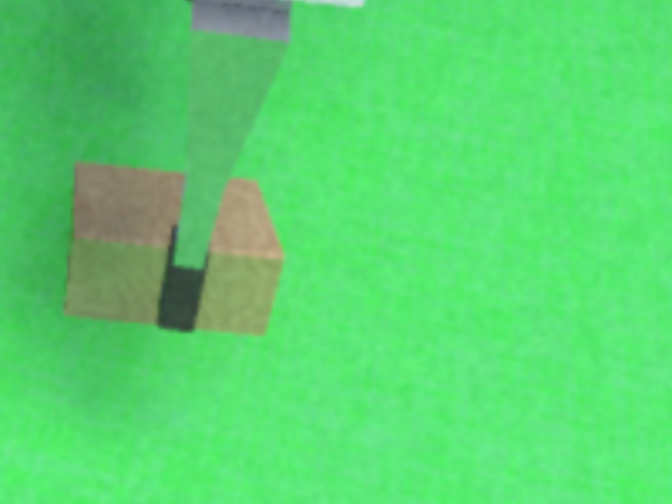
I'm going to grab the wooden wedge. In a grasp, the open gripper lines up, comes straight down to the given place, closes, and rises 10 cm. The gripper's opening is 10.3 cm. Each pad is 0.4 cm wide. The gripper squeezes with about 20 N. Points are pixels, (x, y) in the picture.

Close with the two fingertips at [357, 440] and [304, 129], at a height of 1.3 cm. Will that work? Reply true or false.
false
